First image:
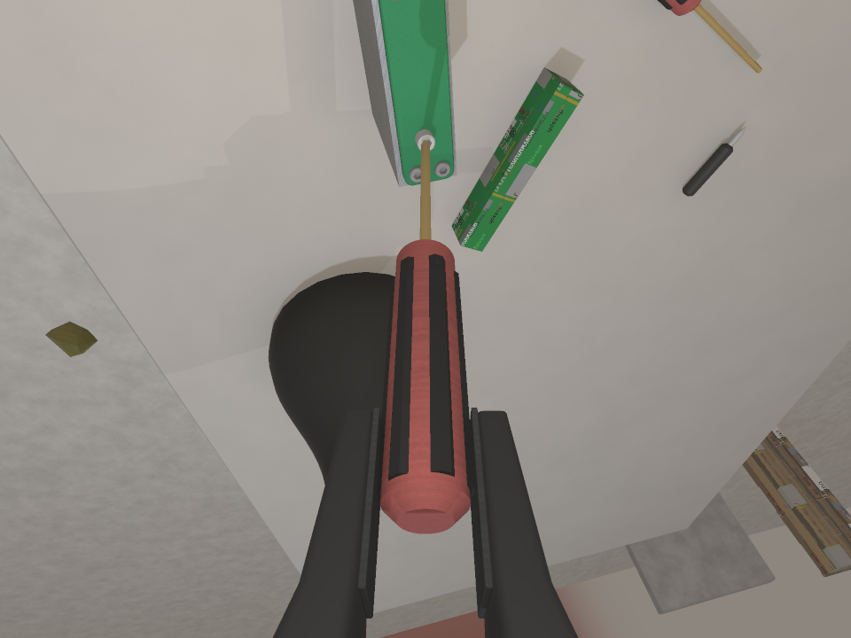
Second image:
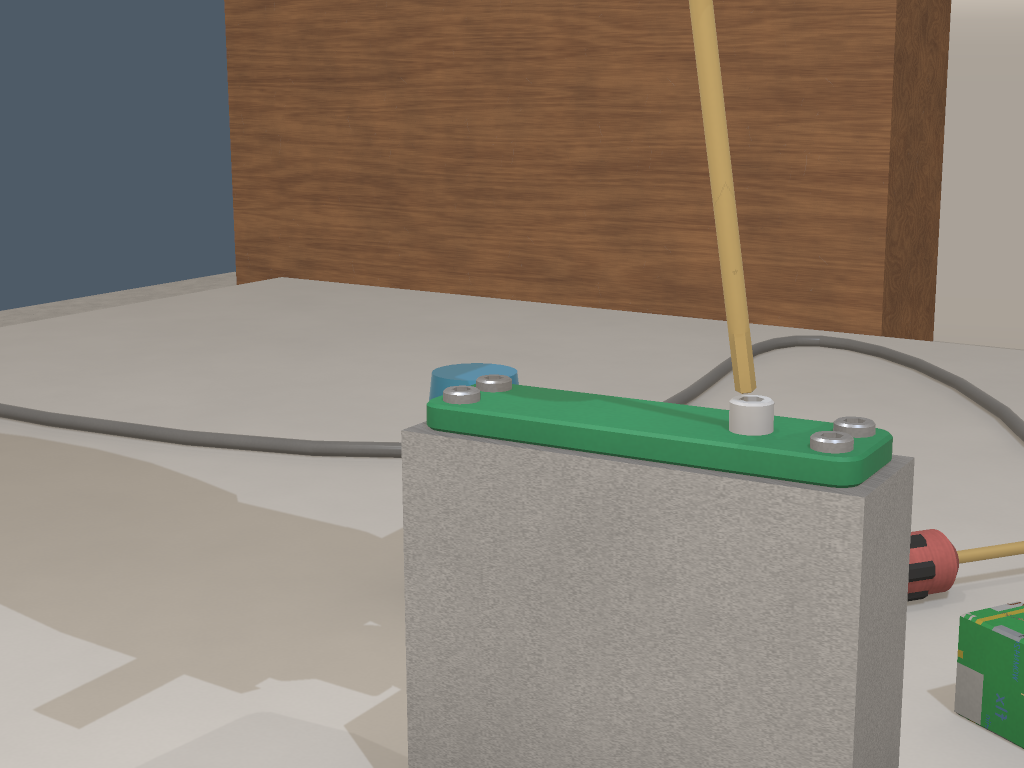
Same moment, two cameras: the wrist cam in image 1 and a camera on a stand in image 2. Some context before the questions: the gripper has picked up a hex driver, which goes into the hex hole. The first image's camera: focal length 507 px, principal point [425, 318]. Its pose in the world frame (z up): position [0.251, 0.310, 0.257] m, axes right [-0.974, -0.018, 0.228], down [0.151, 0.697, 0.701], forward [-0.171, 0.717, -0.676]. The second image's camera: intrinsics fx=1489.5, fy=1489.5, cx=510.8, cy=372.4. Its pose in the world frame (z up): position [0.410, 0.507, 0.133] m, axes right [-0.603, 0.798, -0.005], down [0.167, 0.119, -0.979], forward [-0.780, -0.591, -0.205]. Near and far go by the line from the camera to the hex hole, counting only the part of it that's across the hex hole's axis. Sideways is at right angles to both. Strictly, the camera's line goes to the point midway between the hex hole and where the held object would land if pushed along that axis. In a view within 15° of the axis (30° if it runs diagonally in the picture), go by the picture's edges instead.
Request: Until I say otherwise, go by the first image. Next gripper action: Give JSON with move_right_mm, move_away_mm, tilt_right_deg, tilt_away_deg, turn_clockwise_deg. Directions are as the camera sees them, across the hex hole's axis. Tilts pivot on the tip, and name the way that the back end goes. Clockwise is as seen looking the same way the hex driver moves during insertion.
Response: {"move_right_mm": 0.5, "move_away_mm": 0.9, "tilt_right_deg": 11, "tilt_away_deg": 7, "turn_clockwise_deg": -6}
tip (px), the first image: [425, 144]
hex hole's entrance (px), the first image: [426, 144]
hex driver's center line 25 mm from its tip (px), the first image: [425, 177]
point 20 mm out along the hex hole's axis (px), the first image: [439, 170]
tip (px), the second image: [745, 390]
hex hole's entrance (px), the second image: [751, 399]
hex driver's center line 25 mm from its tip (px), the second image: [728, 236]
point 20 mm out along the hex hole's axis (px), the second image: [755, 270]
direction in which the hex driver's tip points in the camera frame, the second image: [0.16, 0.92, 0.36]
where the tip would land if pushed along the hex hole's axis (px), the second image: [745, 399]
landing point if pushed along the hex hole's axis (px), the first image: [424, 142]

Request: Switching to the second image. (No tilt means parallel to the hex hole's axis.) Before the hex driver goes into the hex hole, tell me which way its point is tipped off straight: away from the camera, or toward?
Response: Away

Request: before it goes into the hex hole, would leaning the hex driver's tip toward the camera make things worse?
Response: no
